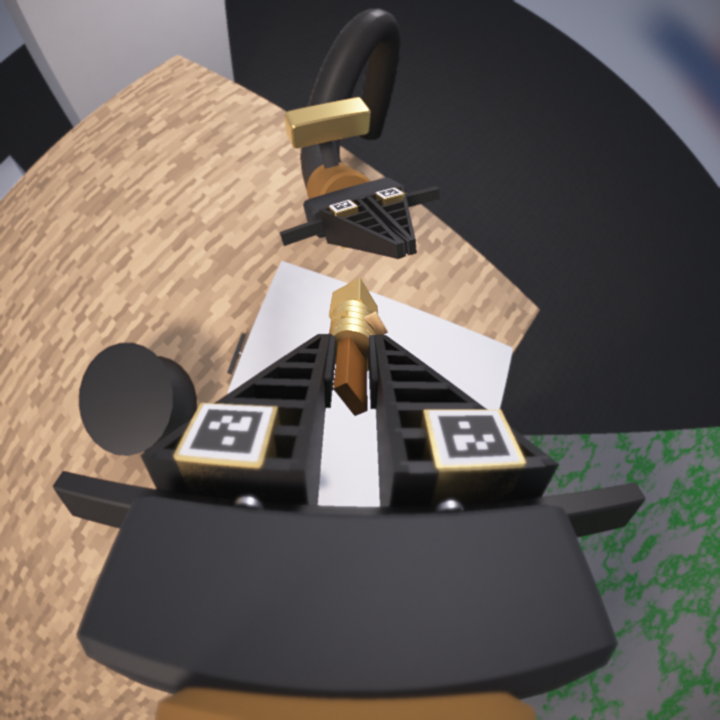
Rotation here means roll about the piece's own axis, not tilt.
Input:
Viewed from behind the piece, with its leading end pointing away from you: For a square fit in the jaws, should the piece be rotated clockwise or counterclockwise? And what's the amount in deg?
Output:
clockwise, 32°
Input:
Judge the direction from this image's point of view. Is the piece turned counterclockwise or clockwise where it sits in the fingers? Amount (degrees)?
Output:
counterclockwise, 32°
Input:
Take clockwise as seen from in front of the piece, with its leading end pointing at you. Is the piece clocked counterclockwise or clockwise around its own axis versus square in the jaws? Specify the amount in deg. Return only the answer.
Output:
clockwise, 32°
